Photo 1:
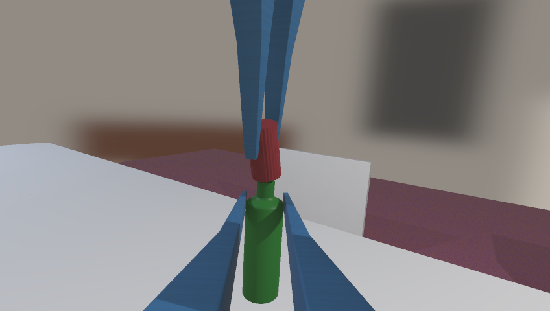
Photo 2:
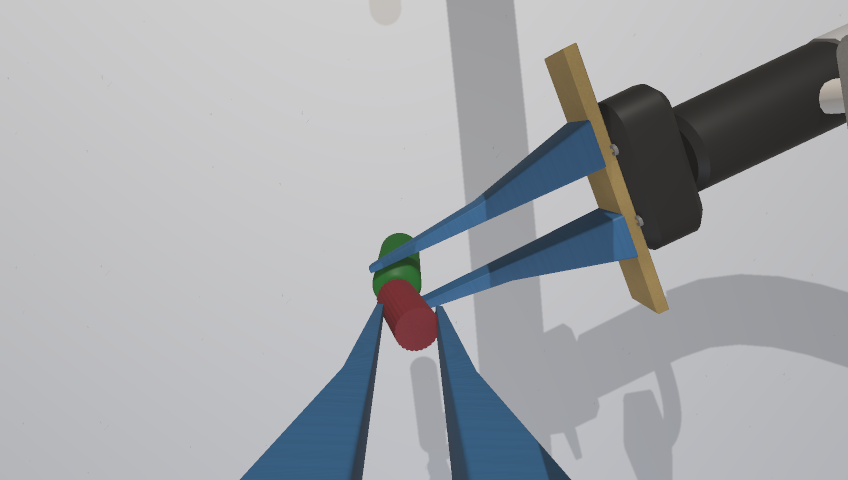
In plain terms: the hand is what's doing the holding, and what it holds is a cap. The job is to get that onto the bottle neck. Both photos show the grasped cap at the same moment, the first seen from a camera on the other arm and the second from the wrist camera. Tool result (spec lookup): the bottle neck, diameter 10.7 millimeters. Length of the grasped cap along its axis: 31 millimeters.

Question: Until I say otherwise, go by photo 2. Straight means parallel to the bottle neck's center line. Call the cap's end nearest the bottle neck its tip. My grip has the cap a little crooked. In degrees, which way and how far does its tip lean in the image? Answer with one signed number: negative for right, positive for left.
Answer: 16.0°
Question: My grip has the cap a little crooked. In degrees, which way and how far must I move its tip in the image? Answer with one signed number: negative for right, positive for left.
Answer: -16.0°
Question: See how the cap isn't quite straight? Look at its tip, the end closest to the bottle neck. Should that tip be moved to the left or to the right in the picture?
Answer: Right
